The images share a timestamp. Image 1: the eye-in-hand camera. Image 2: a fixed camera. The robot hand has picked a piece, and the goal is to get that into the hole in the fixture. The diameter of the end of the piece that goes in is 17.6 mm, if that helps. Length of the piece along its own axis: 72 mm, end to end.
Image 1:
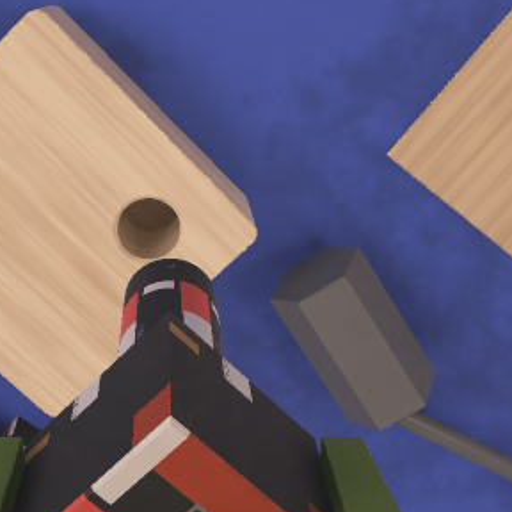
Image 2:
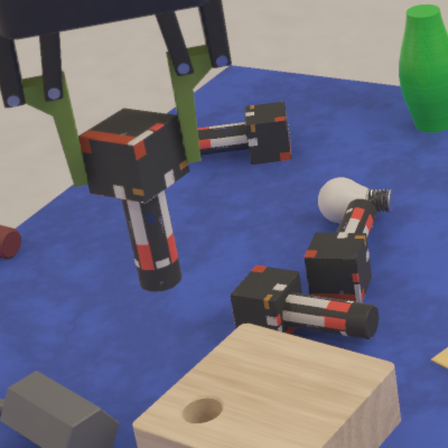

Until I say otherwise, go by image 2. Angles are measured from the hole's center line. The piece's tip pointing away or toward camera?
toward

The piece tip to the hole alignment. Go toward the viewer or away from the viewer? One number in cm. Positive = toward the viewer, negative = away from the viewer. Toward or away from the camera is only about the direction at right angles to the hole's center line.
-0.98

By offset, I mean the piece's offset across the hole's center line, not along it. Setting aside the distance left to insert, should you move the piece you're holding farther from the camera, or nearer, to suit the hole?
Farther
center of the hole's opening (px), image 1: (148, 230)
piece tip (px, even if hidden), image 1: (170, 298)
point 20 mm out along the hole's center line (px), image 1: (146, 253)
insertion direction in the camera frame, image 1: [0.00, -0.28, 0.96]
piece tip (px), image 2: (161, 282)
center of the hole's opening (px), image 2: (201, 409)
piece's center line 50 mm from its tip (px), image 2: (138, 175)
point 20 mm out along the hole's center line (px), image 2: (194, 372)
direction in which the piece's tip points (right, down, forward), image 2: [0.10, 0.91, 0.40]
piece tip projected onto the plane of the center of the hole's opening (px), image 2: (190, 425)
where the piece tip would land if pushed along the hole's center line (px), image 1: (170, 196)
